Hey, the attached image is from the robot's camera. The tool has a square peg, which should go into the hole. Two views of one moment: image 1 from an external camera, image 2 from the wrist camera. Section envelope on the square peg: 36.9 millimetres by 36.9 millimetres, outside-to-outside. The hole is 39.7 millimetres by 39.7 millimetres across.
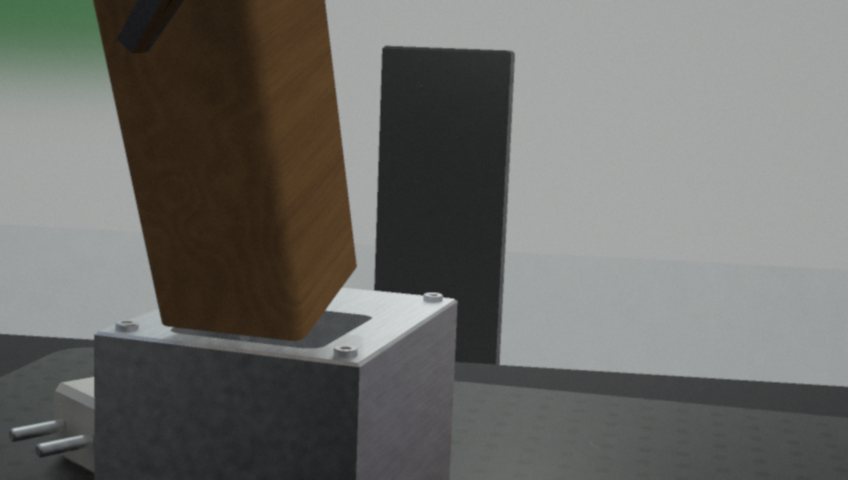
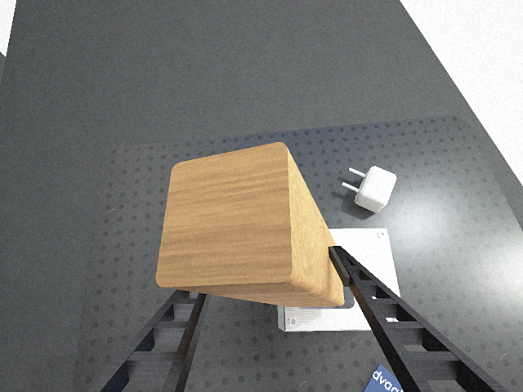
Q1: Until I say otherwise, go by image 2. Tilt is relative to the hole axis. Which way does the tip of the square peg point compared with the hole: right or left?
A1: Right

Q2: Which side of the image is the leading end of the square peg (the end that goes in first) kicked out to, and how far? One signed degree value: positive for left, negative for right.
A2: -20.2°

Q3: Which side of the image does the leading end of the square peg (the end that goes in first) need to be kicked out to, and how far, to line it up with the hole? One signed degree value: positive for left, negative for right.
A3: 20.2°

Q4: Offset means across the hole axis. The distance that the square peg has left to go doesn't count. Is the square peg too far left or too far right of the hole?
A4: left

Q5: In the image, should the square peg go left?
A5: No

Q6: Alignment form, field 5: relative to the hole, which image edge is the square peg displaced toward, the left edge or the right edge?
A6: Left edge
